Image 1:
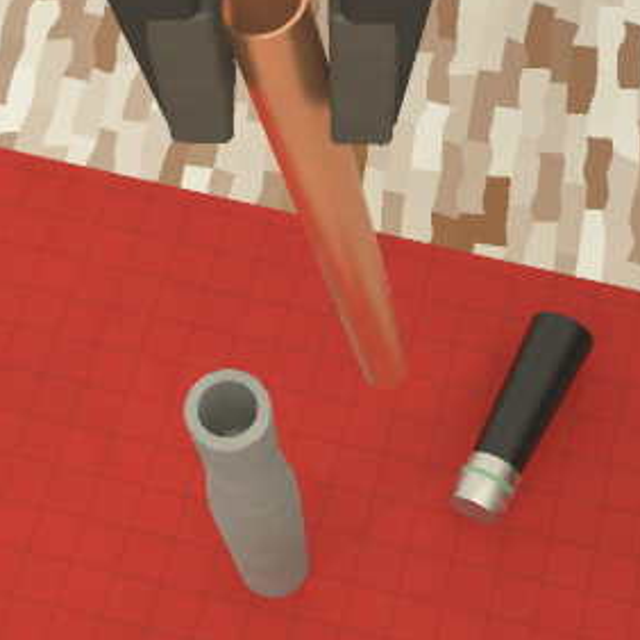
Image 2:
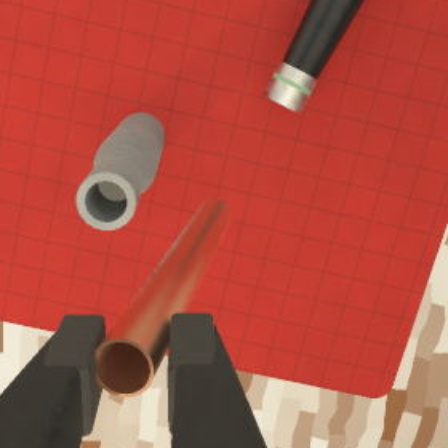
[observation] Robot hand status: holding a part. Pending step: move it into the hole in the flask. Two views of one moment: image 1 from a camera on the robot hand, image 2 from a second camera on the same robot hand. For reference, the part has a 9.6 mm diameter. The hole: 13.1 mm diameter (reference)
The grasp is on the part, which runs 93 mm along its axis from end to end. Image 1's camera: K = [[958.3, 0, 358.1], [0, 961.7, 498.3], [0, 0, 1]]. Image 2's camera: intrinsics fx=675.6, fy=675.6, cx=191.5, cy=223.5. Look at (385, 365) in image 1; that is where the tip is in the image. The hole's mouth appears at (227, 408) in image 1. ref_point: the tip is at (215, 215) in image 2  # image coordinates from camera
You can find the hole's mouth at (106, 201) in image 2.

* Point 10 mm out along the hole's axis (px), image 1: (222, 390)
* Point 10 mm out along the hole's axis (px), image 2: (101, 209)
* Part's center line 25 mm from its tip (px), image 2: (199, 240)
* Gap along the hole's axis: 21.5 mm
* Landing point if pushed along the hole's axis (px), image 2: (212, 198)
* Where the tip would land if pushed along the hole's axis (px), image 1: (381, 406)
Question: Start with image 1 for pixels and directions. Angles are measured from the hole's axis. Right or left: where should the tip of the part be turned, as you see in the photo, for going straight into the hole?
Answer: left
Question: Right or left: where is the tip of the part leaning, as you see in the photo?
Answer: right
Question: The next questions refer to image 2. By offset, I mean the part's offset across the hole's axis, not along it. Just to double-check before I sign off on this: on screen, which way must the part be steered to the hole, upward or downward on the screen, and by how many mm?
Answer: Downward, 1.0 mm
